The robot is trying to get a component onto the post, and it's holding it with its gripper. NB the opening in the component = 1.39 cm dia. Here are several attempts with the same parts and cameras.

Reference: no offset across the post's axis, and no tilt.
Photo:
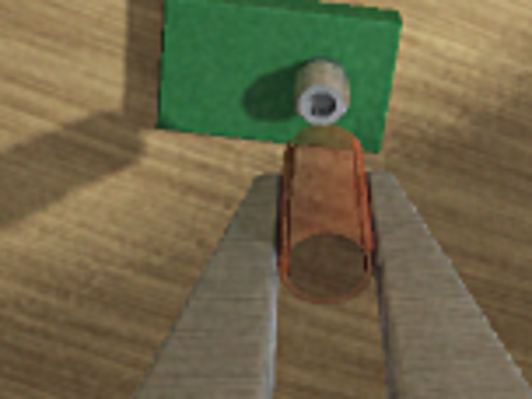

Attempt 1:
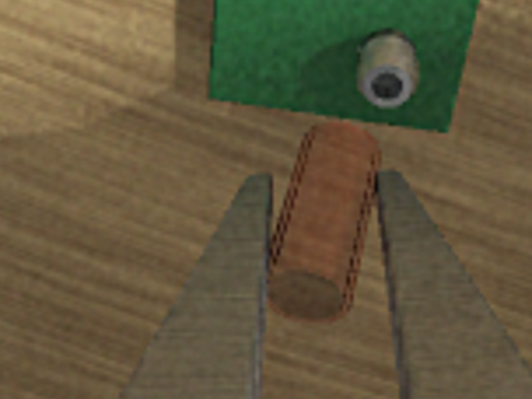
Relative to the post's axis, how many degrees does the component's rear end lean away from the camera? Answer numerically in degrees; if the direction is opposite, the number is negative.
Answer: 8

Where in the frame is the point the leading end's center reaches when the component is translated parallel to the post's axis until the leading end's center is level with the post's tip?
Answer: (344, 117)

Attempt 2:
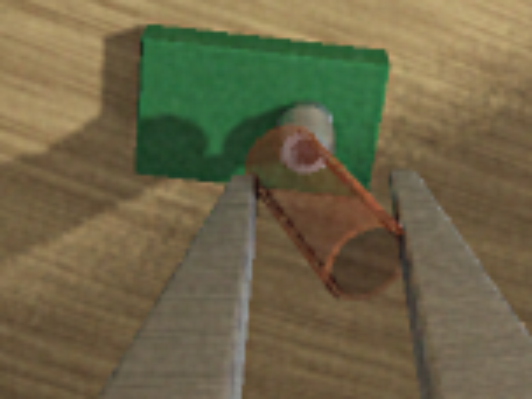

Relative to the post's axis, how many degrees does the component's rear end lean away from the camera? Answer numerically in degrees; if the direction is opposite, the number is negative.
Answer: 1

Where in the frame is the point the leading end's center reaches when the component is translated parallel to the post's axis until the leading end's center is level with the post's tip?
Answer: (283, 129)

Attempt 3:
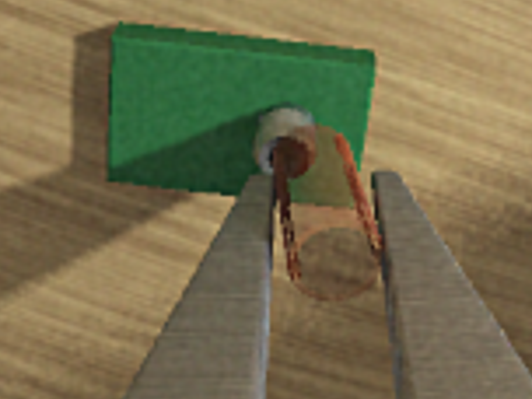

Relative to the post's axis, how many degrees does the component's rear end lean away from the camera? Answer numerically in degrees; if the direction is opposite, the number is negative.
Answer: -1

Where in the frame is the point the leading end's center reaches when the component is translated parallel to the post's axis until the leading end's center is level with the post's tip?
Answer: (311, 158)

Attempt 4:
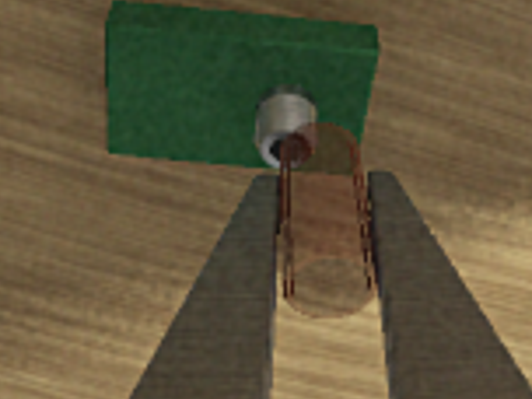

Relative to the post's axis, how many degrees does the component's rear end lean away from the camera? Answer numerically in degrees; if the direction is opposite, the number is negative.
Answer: -4

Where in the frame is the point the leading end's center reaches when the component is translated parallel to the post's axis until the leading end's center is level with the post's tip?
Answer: (319, 148)

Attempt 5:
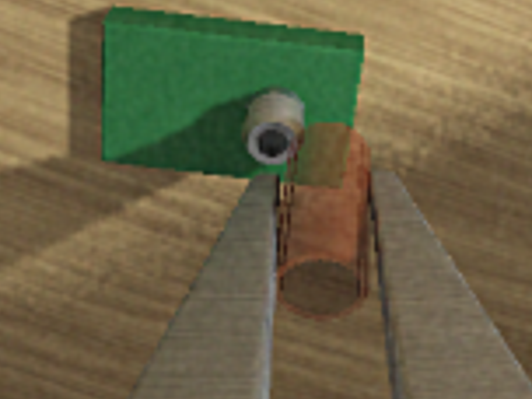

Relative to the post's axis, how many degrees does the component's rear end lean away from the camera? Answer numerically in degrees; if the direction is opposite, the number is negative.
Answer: 7

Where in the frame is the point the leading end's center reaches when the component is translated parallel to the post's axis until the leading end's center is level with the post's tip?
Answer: (328, 139)

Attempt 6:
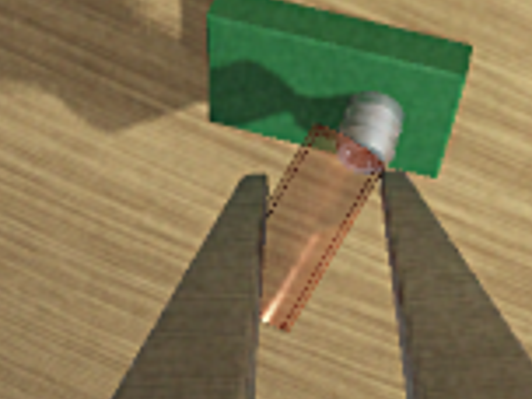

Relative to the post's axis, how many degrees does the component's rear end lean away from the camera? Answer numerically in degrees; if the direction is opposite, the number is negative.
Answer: 31

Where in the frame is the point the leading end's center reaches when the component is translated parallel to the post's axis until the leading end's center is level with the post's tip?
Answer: (358, 117)

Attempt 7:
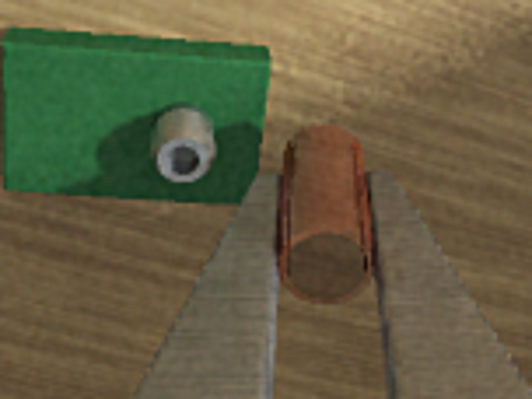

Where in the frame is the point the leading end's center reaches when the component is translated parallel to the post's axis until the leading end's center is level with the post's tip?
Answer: (322, 155)
